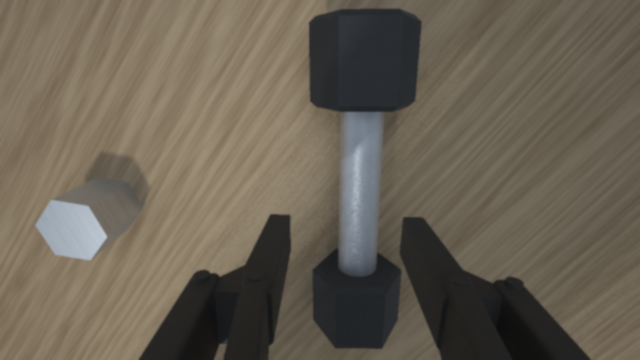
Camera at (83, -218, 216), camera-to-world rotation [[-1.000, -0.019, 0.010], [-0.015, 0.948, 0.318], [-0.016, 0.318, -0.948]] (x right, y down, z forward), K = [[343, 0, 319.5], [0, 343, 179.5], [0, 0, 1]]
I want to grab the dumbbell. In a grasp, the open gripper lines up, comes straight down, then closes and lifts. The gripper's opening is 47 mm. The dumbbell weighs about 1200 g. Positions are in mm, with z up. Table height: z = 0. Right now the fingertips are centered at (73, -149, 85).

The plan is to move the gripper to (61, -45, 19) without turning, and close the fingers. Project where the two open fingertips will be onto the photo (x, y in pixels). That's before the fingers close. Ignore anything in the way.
(318, 323) and (385, 324)

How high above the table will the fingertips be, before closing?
19 mm

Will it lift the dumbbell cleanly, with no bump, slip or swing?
No.
